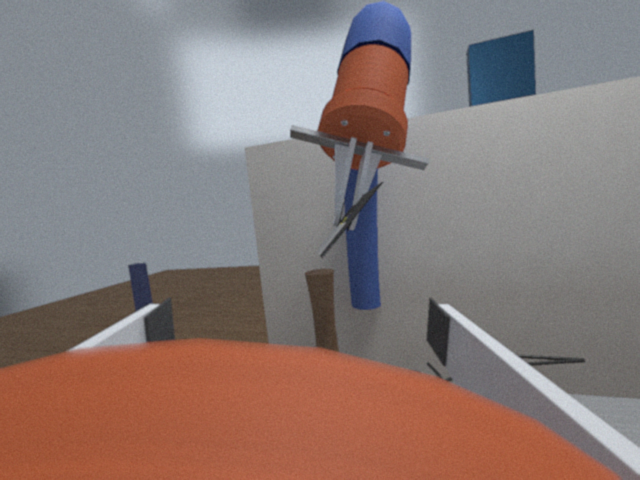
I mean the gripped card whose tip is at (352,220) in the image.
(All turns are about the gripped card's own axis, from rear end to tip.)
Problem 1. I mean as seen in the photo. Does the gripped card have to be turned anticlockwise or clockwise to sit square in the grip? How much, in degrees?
anticlockwise, 25°
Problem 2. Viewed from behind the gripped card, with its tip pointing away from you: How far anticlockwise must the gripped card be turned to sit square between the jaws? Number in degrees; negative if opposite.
-25
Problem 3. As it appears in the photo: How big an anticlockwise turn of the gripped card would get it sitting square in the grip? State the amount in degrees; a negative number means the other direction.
25
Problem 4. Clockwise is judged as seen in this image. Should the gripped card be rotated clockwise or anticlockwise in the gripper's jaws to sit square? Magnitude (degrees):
anticlockwise, 25°
